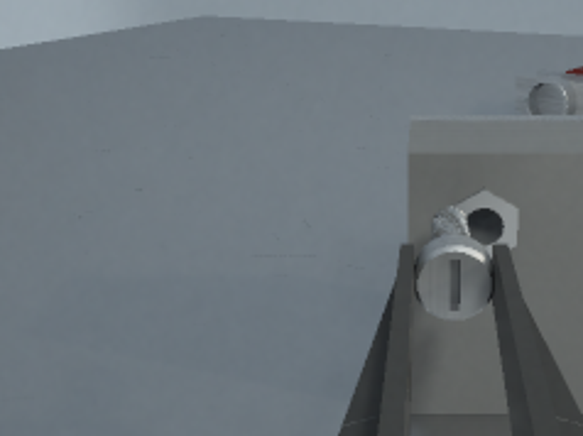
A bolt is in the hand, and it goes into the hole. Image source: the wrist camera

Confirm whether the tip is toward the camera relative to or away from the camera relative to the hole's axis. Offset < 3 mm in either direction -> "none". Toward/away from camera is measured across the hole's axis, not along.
toward
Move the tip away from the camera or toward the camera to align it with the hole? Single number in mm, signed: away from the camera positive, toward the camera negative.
6
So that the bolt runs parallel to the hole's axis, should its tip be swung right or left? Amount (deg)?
0 deg
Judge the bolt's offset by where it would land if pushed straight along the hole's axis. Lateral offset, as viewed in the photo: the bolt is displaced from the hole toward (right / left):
Left
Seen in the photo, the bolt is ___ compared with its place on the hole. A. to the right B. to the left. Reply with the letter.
B
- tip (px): (450, 222)
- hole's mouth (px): (483, 227)
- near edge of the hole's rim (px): (481, 208)
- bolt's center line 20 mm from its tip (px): (452, 259)
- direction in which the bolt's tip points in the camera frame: [0.00, -0.32, 0.95]
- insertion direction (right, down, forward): [0.00, -0.31, 0.95]
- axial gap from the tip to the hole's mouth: 10 mm
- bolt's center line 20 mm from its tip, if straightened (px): (452, 258)
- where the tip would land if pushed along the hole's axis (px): (448, 207)
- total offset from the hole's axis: 10 mm
